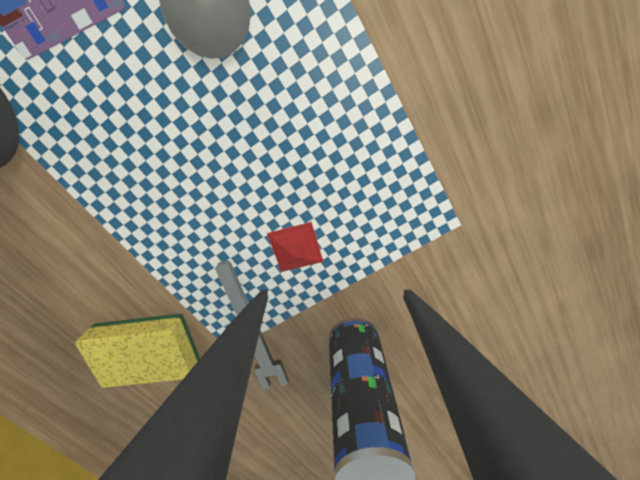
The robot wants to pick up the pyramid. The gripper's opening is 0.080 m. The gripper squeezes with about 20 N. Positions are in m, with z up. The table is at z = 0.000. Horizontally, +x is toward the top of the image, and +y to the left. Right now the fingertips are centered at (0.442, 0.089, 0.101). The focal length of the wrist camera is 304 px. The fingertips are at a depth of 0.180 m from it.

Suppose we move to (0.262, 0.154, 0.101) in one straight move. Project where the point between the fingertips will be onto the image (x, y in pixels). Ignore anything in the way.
(252, 475)

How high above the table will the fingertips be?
0.101 m

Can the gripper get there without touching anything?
No.
